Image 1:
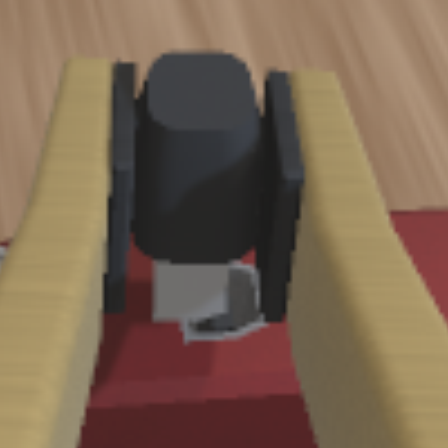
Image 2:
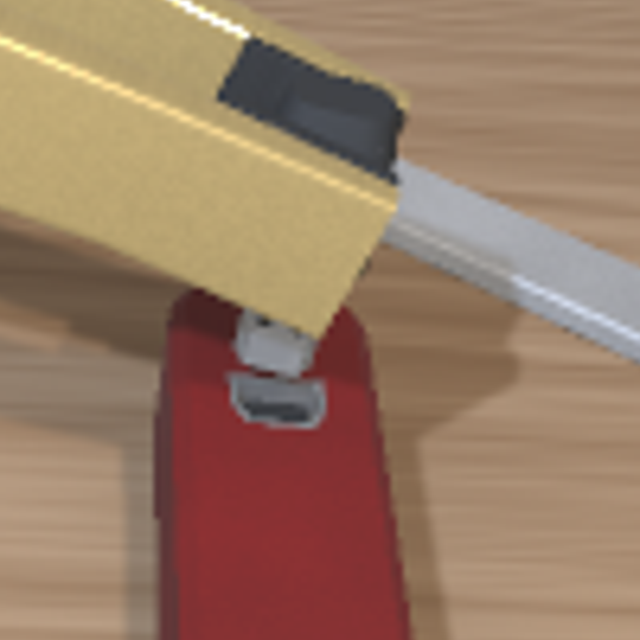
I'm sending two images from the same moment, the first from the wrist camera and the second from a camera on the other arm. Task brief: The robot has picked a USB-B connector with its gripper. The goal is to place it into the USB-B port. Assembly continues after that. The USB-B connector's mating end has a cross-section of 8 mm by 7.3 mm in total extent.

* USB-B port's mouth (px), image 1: (220, 297)
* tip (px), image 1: (189, 291)
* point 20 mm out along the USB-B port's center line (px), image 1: (241, 183)
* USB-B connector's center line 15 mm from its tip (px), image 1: (194, 193)
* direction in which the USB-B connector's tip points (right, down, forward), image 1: [0.00, 0.76, 0.65]
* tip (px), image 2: (272, 356)
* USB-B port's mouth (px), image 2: (278, 401)
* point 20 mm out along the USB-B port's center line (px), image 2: (307, 226)
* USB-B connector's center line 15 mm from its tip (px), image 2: (307, 224)
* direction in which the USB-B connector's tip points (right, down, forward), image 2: [-0.19, 0.81, 0.55]
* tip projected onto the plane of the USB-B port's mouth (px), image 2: (268, 381)
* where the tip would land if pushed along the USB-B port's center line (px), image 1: (186, 307)
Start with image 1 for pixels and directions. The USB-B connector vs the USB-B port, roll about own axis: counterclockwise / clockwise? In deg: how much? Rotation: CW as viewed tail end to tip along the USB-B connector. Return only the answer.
8° clockwise
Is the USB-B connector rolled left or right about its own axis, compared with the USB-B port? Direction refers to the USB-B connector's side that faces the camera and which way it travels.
left
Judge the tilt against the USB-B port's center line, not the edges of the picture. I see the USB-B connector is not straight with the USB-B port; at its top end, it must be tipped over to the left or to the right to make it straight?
It must be tipped to the right.
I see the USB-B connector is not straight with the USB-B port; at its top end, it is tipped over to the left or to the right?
It is tipped to the left.
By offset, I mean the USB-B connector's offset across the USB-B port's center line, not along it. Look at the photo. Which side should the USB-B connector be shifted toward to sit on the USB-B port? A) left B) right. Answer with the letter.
B
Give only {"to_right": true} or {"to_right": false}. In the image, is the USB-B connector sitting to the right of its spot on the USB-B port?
{"to_right": false}
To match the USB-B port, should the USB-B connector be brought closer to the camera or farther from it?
Farther
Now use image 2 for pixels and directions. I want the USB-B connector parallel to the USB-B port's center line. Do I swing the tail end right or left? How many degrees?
5° left
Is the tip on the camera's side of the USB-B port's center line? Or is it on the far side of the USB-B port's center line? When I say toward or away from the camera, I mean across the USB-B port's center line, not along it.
far side
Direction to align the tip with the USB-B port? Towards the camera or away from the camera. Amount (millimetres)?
4 mm towards
